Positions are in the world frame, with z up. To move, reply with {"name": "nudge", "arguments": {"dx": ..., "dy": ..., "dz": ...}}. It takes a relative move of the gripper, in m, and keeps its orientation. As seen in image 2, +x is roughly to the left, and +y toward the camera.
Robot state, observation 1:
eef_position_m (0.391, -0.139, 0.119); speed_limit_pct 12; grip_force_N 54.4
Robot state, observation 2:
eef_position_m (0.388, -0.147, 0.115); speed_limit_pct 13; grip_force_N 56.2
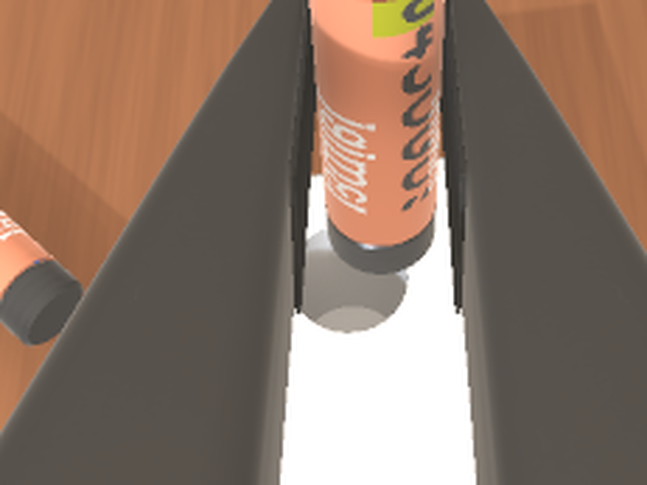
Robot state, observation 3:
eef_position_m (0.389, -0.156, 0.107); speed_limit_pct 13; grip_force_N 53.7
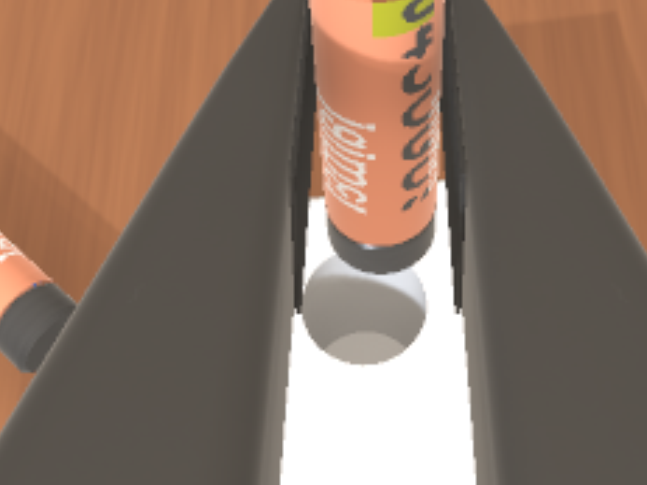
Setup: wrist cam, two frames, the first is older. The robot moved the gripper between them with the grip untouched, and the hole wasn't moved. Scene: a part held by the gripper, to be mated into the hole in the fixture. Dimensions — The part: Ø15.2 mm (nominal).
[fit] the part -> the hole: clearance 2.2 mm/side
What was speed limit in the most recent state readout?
13%

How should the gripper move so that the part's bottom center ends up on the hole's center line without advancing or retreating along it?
{"name": "nudge", "arguments": {"dx": 0.003, "dy": 0.000, "dz": 0.000}}
